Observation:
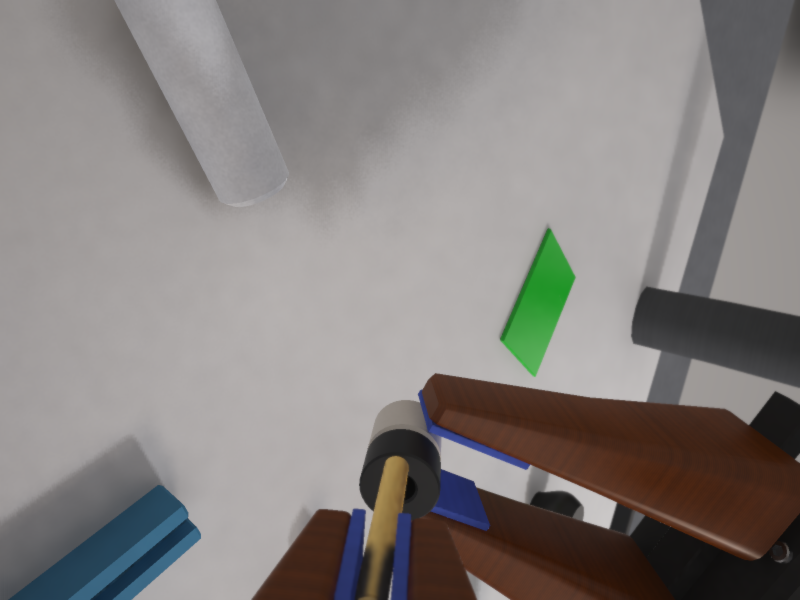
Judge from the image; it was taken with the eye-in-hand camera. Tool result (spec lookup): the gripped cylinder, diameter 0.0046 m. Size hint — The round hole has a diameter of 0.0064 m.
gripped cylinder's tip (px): (396, 466)
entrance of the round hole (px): (399, 488)
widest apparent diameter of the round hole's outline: 32 px
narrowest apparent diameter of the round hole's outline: 27 px
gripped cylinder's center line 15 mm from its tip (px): (386, 520)
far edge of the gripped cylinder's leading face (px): (395, 476)
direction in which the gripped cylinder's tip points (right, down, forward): [0.11, -0.28, 0.95]
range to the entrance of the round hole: 11.0 cm
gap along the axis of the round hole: 3 mm
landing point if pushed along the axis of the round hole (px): (398, 456)

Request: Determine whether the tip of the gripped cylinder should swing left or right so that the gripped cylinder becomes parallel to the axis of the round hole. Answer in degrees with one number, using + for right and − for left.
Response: -1.2

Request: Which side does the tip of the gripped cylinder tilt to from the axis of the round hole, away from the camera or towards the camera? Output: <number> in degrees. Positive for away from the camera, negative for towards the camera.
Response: 0.0

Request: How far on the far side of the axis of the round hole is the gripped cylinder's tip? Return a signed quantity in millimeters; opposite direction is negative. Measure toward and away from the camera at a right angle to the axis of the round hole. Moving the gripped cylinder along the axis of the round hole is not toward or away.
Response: -7

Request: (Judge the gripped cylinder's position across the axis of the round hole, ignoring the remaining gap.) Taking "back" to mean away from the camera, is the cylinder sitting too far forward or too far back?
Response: too far forward
